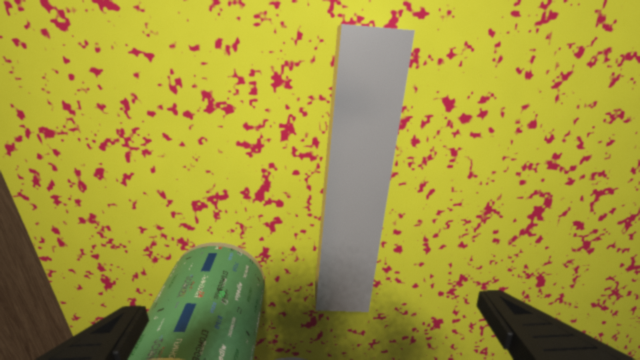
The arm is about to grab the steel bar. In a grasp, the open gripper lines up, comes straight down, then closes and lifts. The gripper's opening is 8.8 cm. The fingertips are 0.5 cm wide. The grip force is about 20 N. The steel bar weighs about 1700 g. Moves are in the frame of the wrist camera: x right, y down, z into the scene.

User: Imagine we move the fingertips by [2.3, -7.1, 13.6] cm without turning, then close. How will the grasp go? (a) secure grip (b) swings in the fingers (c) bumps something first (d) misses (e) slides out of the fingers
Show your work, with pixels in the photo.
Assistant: Open fingertips: [286, 125] and [419, 121]
Their height above the table: 0.9 cm
Way in: clear.
The fingers overlap it by 1.8 cm from their tips.
Width at the pads: 4.0 cm
Once gripped, the pads press on it head-on.
Weight: about 1700 g
Center of mass: [354, 184], 4.2 cm horizontally from the middle of where it's gripped
That's more twist than the pads can resist.
Answer: b
